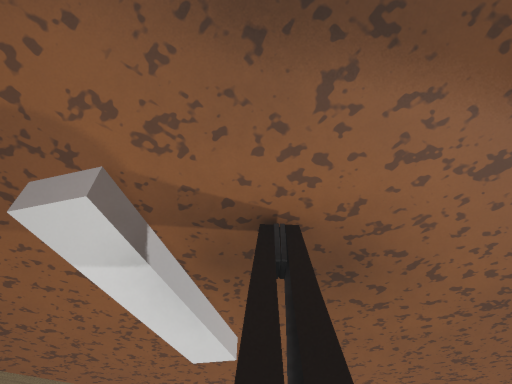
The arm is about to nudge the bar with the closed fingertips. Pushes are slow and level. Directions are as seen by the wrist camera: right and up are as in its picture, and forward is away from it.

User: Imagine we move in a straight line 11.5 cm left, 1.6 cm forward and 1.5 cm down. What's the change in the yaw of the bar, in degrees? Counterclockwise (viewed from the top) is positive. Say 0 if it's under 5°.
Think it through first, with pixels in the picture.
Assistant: The push goes from (278, 232) to (24, 260).
In the picture, it goes mostly left.
The center of mass is at (162, 296). Projected to the push's height, it's at (163, 292).
The push's line passes above the center of mass.
Pushing left, above the center of mass, turns it counterclockwise.
Answer: 43
